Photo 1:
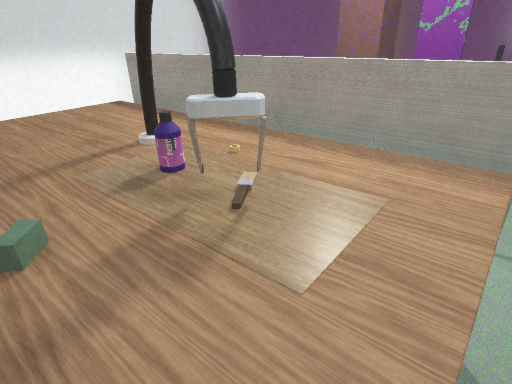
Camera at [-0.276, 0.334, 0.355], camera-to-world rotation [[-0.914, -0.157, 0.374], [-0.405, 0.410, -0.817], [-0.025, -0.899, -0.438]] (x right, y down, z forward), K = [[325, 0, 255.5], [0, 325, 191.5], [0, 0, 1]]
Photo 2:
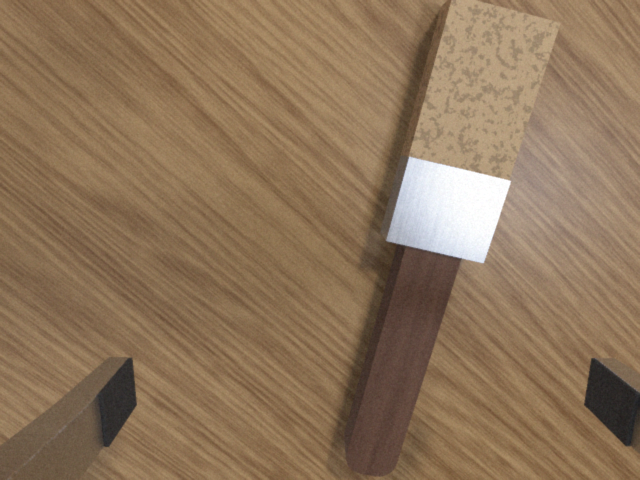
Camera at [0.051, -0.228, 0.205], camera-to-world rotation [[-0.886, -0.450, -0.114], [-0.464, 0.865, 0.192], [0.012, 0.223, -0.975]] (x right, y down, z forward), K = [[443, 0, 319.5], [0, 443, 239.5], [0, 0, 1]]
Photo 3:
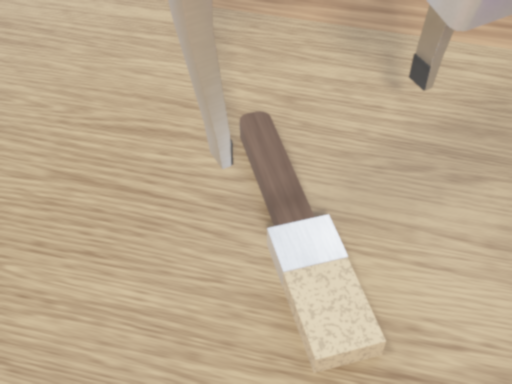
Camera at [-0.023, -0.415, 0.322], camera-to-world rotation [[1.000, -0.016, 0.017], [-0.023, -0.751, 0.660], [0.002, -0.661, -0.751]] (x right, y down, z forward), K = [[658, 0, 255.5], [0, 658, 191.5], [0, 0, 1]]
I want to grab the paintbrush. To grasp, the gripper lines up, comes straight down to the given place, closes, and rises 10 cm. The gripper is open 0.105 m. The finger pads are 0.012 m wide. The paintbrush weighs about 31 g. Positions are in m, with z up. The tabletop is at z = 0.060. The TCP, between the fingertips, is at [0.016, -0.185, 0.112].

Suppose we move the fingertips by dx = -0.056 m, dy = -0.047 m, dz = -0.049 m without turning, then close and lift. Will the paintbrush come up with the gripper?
No.

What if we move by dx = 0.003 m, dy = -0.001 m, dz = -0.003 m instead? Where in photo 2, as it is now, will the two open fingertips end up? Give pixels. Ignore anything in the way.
[130, 367] and [571, 367]

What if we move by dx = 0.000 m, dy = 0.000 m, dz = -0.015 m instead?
[158, 350] and [552, 350]
